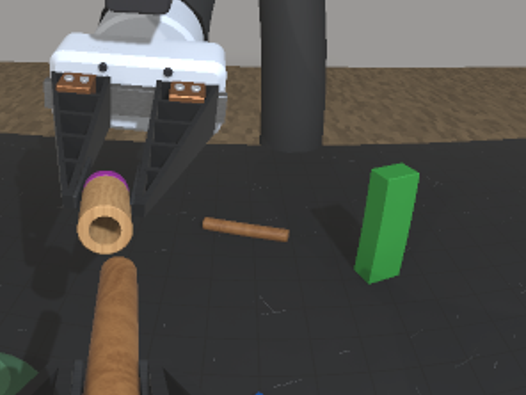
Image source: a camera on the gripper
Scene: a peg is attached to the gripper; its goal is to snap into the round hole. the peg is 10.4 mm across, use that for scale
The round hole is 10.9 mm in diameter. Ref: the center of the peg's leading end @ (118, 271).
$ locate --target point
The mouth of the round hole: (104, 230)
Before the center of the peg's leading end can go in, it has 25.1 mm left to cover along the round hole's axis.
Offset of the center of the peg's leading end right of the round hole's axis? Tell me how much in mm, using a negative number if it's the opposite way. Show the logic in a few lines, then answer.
Tip at (118, 271), round hole at (104, 230)
Gap along the axis ≈ 25.1 mm
Pushed straight in, it lands at (117, 234)
Its miss has a component of 12.5 px right
Scale that way ≈ 3.0 px/mm
Offset = 12.5 / 3.0 = 4.2 mm
Final answer: +4.2
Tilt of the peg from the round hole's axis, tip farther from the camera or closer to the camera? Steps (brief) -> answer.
Tip at (118, 271)
50 mm back along its center line: (112, 371)
If it were straight, that would be at (123, 387)
The difference has a component of 14.7 px closer to the camera
At about 3.45 px/mm, that's 14.7 / 3.45 = 4.3 mm
Its tail end leans asin(4.3 / 50) = 5° that way, so its tip points farther from the camera
Final answer: Farther
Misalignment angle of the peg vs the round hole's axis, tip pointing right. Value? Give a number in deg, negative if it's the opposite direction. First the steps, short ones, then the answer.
Tip at (118, 271)
50 mm back along its center line: (112, 371)
If it were straight, that would be at (123, 387)
The difference has a component of 10.6 px left
At about 5.03 px/mm, that's 10.6 / 5.03 = 2.1 mm
Its tail end leans asin(2.1 / 50) = 2° that way, so its tip points right
Final answer: +2
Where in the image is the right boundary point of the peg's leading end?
(133, 271)
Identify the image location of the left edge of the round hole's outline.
(88, 230)
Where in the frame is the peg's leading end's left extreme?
(104, 271)
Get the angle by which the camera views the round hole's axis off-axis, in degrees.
25
